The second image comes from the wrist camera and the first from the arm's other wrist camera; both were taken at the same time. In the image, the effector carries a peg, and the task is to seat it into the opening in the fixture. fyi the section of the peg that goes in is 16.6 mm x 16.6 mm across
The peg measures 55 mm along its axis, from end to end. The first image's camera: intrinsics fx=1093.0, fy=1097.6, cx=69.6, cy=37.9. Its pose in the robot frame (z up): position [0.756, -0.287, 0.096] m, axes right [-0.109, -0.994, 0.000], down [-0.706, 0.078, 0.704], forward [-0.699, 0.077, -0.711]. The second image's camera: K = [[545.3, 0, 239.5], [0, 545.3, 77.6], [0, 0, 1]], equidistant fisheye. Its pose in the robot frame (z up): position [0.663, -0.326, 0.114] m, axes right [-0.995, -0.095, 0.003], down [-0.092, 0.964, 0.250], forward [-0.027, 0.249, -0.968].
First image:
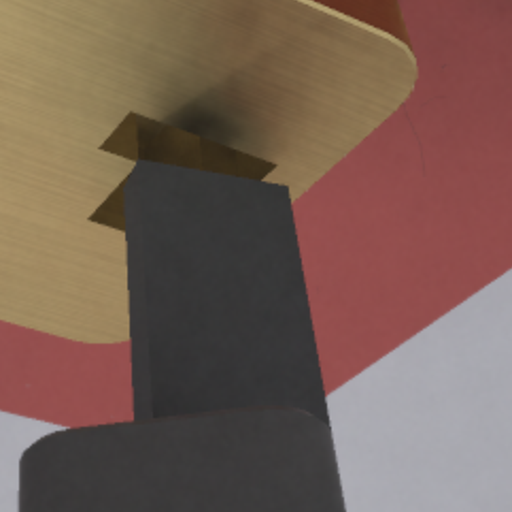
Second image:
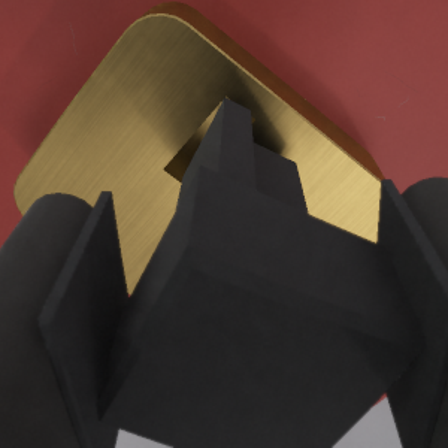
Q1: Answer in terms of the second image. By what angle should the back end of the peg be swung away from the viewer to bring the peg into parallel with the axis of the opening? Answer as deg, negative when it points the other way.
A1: 0
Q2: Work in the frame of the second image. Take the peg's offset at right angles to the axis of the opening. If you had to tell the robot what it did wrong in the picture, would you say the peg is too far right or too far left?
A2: I'd say it's too far right.
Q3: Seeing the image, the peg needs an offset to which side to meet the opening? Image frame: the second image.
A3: The left
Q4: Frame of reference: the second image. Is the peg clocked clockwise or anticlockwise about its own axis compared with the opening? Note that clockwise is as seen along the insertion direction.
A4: Anticlockwise
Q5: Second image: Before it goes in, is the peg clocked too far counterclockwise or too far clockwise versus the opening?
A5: counterclockwise
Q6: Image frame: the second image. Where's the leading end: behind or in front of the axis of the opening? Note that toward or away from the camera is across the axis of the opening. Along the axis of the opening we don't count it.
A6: In front
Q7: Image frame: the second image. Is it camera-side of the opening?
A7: Yes.
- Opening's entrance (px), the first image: (160, 186)
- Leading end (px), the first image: (187, 218)
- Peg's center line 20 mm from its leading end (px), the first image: (203, 390)
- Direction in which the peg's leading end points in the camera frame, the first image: [0.00, -0.70, 0.71]
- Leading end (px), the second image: (245, 158)
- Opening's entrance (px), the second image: (233, 164)
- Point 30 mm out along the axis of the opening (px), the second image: (231, 254)
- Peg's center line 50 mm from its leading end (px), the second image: (252, 362)
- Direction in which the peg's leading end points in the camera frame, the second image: [0.00, -0.25, 0.97]
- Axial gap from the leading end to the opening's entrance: 3.0 mm
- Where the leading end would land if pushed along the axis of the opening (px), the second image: (245, 151)
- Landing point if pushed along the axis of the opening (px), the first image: (185, 196)
